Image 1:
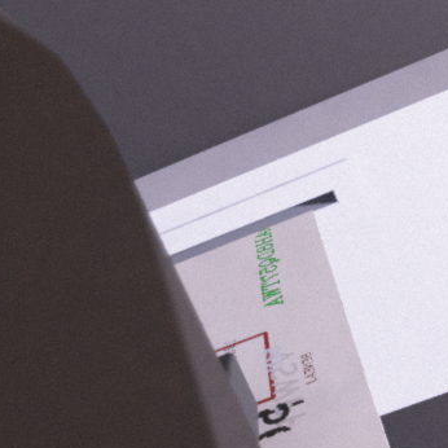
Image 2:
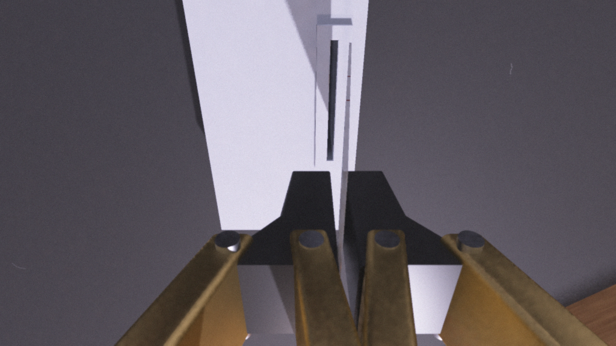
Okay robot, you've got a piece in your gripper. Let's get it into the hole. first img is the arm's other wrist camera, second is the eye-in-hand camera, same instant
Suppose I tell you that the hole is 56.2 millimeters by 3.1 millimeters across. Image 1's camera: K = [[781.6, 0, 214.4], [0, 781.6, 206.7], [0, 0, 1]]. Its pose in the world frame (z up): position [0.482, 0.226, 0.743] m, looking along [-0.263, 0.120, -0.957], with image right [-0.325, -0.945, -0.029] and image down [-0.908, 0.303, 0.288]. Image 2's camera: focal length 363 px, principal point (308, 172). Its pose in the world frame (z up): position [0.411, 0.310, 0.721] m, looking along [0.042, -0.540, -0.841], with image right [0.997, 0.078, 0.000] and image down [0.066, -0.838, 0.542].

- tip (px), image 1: (193, 258)
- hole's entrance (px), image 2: (331, 105)
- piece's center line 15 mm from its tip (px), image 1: (192, 293)
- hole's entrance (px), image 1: (222, 241)
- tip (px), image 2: (346, 113)
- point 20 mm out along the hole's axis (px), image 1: (220, 273)
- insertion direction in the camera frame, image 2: [0.00, -0.54, 0.84]
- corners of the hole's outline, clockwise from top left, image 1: (111, 279), (332, 190), (337, 202), (117, 290)
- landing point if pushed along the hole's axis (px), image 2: (342, 96)
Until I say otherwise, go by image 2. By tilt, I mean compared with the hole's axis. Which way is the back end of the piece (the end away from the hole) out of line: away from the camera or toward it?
Toward it
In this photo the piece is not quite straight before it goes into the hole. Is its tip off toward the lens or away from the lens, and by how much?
Away from the lens, 2°
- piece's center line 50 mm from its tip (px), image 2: (342, 184)
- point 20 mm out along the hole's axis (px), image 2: (334, 125)
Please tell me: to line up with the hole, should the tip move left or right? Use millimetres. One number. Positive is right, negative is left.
-5.2
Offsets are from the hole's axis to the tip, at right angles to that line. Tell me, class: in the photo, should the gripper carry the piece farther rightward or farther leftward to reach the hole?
It should carry it farther leftward.
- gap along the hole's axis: 17.9 mm
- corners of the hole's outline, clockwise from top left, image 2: (330, 40), (338, 40), (333, 160), (326, 160)
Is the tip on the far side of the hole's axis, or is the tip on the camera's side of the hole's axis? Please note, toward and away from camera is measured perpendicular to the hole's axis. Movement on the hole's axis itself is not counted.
camera's side
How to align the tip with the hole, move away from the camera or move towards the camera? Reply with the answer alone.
away
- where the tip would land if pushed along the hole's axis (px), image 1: (198, 231)
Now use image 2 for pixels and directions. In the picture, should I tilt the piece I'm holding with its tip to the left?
Yes
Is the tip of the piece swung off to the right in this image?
Yes.
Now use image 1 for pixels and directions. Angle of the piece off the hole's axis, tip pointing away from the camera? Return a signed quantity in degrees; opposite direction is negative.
-6
